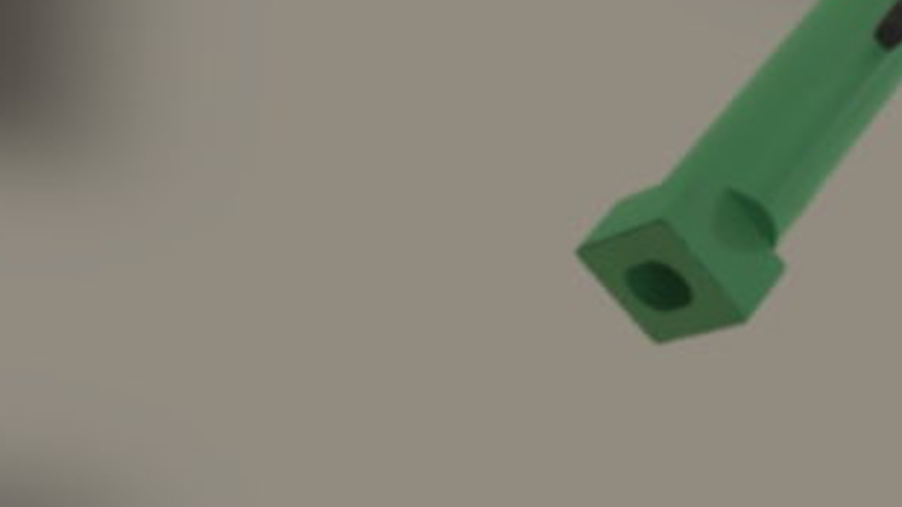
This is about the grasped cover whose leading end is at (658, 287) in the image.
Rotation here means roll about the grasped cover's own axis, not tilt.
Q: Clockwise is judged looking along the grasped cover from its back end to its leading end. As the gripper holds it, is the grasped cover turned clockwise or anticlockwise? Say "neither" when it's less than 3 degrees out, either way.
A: anticlockwise

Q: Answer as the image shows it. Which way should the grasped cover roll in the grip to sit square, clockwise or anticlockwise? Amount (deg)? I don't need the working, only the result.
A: 11 degrees anticlockwise

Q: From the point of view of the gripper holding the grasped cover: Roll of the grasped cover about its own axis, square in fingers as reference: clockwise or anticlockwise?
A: anticlockwise

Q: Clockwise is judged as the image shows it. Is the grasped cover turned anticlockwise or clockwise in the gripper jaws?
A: clockwise
